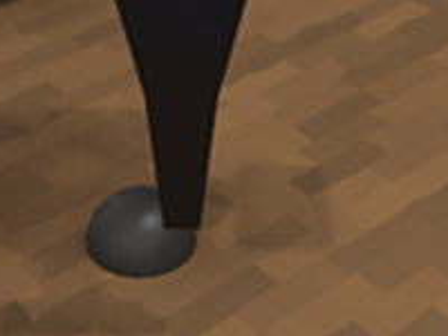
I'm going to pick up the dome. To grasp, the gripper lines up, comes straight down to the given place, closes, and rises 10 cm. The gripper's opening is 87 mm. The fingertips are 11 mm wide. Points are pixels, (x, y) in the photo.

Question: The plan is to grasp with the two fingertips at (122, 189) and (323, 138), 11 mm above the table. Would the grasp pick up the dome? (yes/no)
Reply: no
